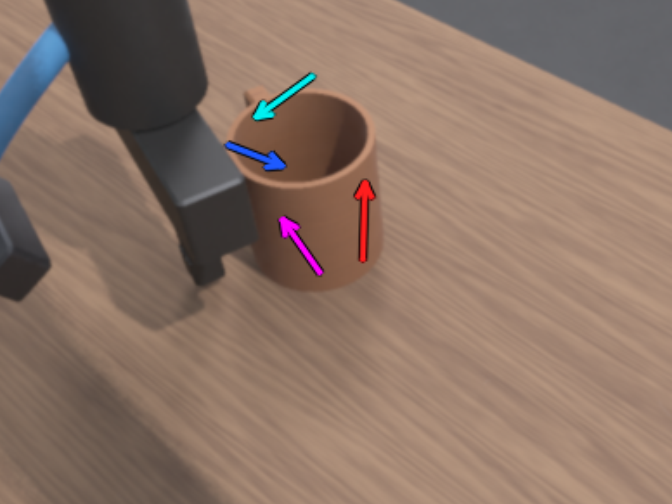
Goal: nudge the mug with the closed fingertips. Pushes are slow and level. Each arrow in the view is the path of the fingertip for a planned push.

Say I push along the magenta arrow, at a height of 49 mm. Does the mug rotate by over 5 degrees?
Yes
